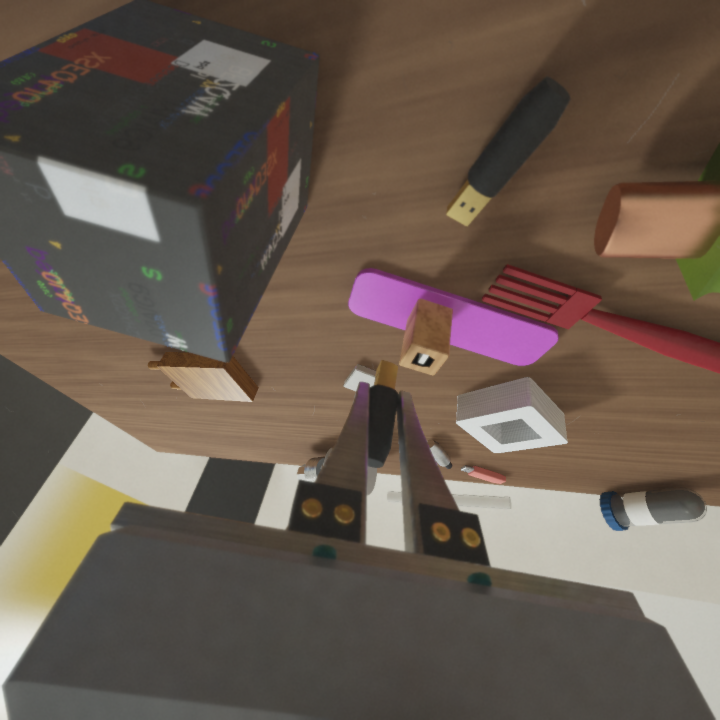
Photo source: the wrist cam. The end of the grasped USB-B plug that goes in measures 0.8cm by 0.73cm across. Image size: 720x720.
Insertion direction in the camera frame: [0.20, -0.79, 0.59]
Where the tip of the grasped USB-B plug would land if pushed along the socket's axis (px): (389, 359)
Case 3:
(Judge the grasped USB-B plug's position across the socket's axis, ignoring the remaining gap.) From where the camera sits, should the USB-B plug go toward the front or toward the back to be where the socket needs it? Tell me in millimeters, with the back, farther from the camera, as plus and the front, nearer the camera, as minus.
-3.0 mm
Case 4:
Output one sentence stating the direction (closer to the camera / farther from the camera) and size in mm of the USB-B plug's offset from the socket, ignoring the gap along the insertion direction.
The USB-B plug is 3.0 mm farther from the camera.
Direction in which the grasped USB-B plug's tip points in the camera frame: [0.18, -0.79, 0.59]
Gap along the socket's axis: 3.8 mm
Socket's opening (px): (423, 360)
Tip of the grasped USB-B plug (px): (387, 367)
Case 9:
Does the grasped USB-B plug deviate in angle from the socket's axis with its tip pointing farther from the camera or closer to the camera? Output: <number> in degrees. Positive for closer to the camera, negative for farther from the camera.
-0.3
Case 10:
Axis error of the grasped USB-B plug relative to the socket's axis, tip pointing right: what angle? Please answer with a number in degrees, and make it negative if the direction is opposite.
-1.1
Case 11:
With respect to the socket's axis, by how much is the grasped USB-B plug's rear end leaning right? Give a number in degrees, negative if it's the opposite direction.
1.1
